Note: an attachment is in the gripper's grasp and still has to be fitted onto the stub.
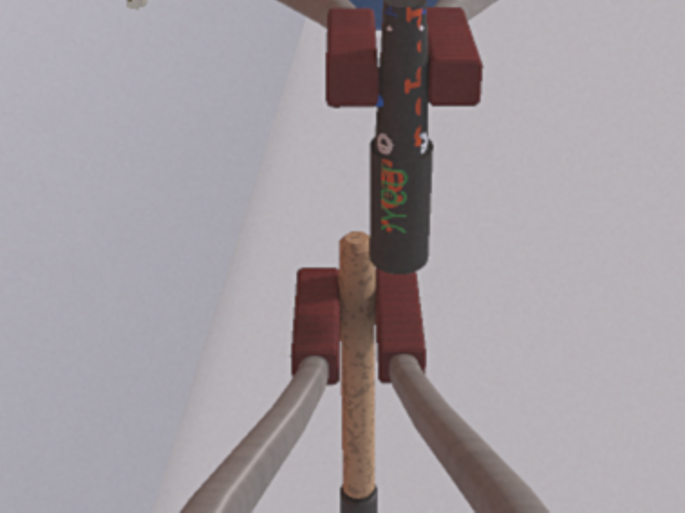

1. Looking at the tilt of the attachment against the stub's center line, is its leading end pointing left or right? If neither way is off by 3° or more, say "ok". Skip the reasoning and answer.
ok

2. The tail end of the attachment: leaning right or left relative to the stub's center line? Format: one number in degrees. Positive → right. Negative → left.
0

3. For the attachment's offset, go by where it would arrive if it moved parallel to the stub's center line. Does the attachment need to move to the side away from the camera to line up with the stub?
Yes

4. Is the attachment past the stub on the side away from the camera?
No

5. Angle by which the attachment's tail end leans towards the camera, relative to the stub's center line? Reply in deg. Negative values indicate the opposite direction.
5

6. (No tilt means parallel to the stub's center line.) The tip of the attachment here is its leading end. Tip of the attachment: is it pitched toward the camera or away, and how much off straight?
Away, 5°
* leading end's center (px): [398, 256]
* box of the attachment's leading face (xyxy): [369, 238, 428, 275]
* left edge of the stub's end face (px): [345, 237]
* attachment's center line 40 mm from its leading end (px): [403, 66]
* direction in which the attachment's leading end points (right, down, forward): [-0.01, 0.90, 0.44]

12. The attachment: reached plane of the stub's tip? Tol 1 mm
yes
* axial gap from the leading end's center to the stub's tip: 1 mm
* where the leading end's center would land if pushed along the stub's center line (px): [398, 259]
